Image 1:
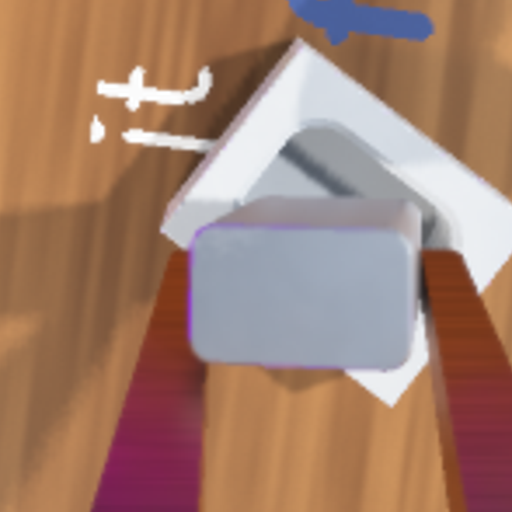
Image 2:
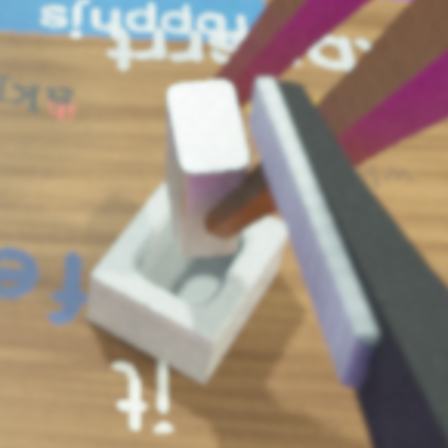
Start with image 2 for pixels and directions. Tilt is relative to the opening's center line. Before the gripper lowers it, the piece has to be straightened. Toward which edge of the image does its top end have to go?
Right
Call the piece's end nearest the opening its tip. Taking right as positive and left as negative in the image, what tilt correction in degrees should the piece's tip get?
-4°
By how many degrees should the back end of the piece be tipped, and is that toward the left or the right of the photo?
4°, toward the right.
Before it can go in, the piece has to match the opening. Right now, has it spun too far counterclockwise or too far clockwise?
counterclockwise
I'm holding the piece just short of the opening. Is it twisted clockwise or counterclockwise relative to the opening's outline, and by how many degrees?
Counterclockwise, 38 degrees.
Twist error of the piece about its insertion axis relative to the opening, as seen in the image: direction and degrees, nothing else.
counterclockwise 38°
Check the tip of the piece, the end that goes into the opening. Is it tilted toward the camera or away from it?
Away from it
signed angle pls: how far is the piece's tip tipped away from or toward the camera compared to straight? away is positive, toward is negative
+11°
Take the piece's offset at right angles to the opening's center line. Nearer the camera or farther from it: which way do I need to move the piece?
Farther from it.
